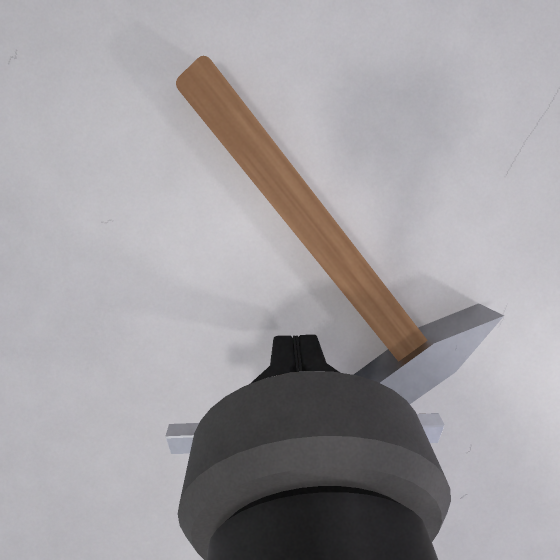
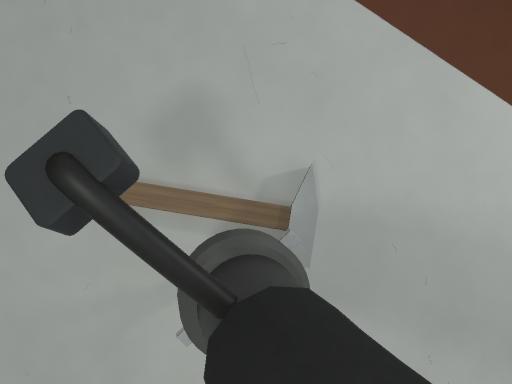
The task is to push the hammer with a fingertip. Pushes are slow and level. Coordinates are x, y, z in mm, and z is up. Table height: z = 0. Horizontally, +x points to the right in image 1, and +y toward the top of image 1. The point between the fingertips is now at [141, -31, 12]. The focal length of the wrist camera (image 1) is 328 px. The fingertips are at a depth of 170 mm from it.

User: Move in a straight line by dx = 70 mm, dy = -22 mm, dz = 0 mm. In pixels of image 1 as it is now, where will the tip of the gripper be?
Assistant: [424, 380]

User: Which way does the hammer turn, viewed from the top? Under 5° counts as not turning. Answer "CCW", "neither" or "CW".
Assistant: CCW
